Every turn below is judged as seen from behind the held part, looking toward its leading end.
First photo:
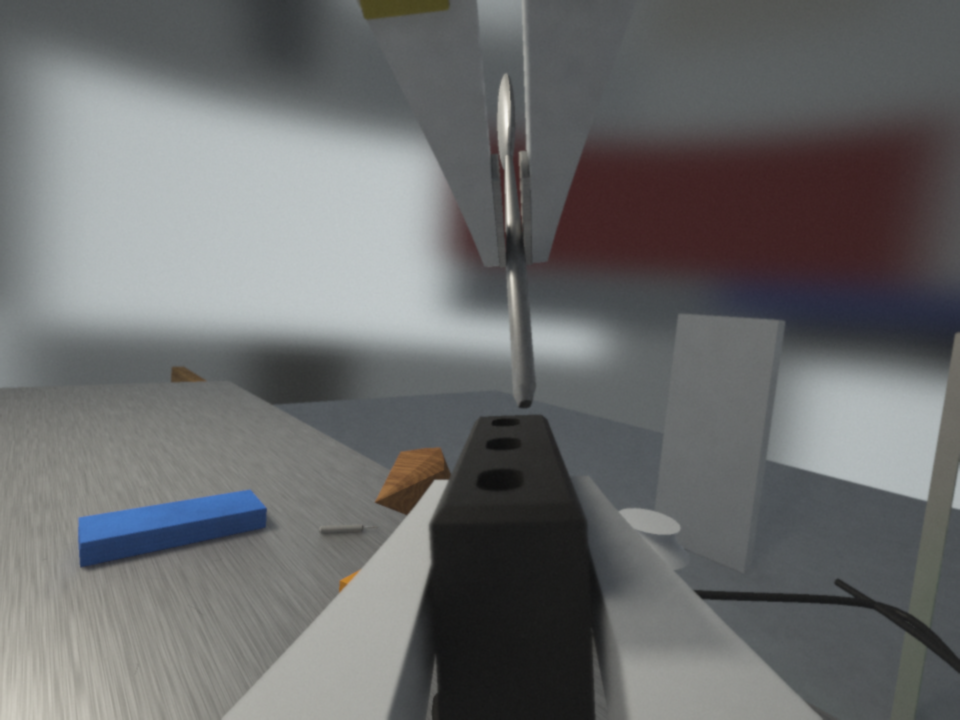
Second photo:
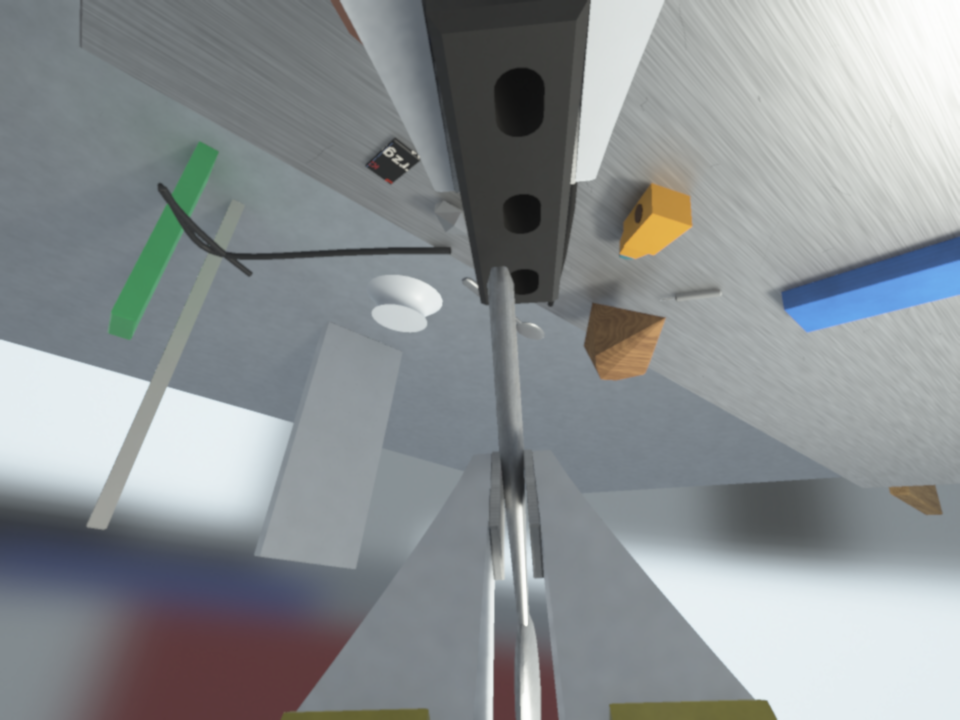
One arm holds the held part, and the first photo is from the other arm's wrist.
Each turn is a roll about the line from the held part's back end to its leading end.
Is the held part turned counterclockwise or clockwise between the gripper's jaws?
Counterclockwise
